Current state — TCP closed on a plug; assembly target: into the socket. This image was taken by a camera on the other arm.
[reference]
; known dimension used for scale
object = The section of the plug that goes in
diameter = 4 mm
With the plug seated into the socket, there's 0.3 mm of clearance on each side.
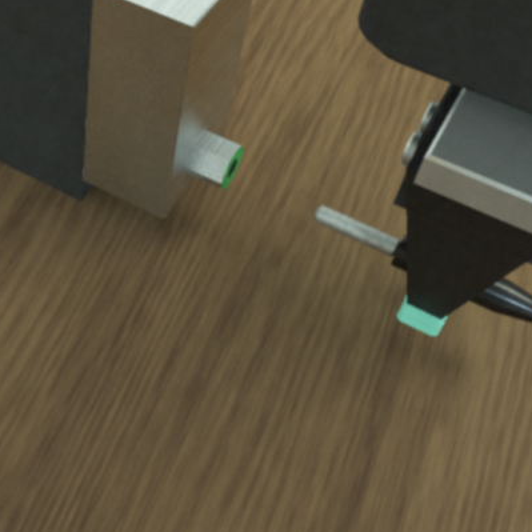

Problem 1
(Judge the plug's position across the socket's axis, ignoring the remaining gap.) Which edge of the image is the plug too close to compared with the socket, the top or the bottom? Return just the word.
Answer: bottom
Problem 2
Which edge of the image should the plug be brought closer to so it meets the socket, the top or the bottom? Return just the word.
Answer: top
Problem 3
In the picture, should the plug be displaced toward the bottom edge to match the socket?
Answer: No
